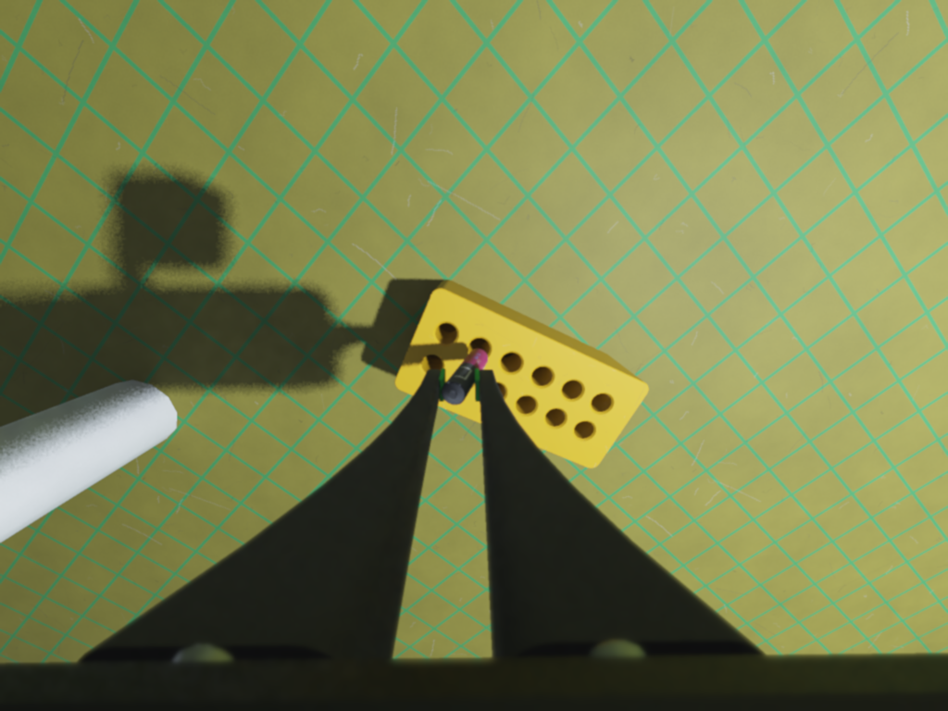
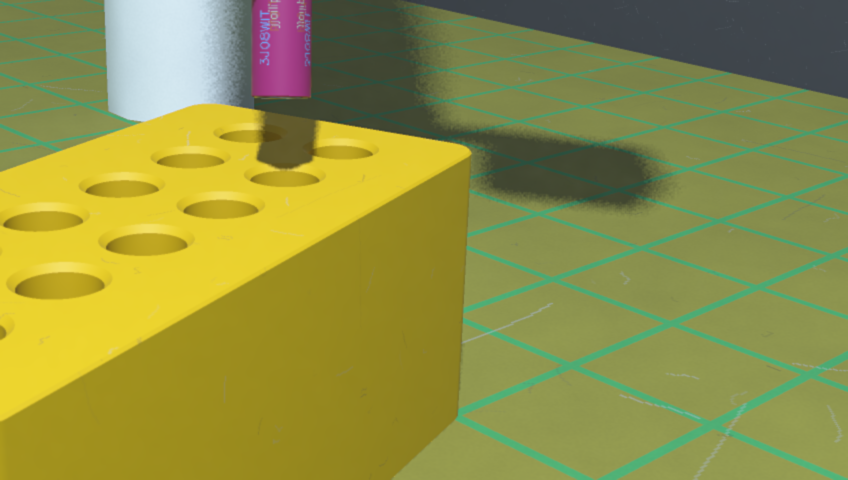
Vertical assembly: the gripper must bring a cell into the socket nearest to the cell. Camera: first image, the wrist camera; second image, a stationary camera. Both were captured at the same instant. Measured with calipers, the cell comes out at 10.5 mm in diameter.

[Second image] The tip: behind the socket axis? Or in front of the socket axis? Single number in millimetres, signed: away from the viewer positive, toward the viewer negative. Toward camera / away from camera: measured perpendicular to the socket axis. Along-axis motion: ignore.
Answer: 0.8
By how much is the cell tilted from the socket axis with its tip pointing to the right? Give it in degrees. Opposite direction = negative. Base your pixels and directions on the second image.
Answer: 0
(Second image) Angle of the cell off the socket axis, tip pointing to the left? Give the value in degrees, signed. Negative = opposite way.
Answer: 0
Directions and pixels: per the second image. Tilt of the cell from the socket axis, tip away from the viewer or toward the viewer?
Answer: toward
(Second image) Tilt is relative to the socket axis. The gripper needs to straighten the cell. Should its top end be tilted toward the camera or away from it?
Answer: toward
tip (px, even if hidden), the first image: (478, 357)
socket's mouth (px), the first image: (479, 348)
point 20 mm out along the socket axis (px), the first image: (480, 360)
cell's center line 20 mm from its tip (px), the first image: (468, 371)
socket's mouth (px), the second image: (285, 174)
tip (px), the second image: (281, 98)
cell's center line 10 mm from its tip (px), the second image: (281, 41)
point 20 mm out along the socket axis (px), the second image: (285, 65)
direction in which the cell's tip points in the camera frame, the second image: [-0.01, 1.00, 0.09]
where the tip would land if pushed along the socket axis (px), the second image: (280, 173)
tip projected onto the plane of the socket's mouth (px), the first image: (477, 350)
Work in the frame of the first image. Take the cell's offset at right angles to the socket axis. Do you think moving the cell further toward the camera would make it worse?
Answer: No
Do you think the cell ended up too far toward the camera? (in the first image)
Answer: No
